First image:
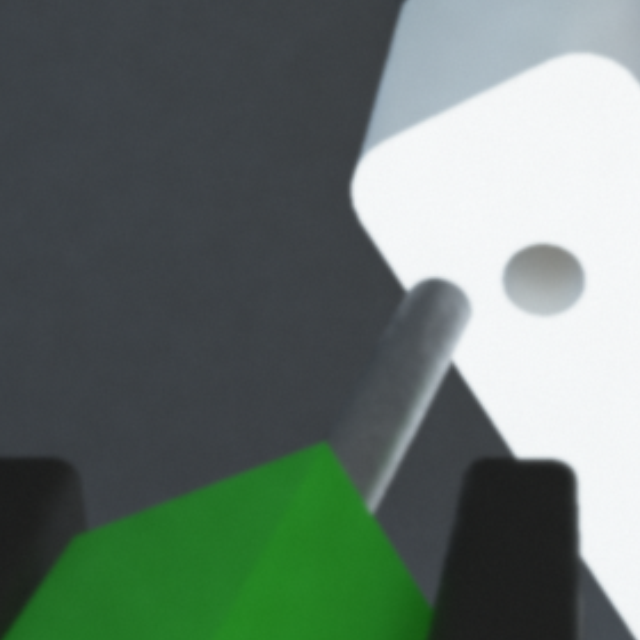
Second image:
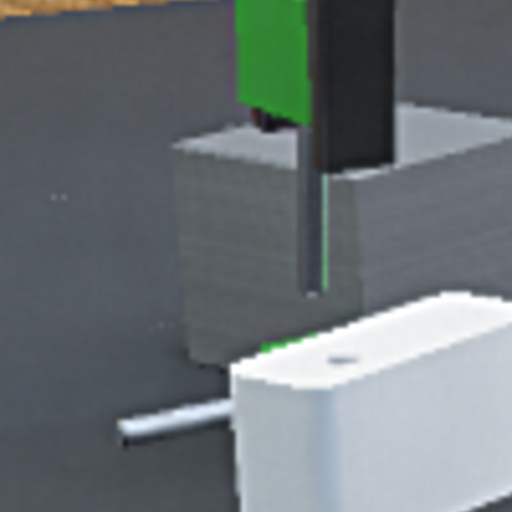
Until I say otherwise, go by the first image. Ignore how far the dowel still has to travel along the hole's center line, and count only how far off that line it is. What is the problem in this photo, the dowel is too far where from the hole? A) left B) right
A
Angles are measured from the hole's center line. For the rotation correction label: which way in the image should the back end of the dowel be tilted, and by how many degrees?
Right, 10°
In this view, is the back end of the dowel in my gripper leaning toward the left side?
Yes
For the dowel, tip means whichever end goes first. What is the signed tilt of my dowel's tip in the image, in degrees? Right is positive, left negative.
10°
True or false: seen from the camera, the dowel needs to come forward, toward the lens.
False
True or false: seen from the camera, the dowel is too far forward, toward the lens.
True
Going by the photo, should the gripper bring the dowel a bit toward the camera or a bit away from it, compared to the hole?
A bit away from the camera, 4.9 mm.
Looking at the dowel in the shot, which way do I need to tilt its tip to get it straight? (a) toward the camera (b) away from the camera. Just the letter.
b
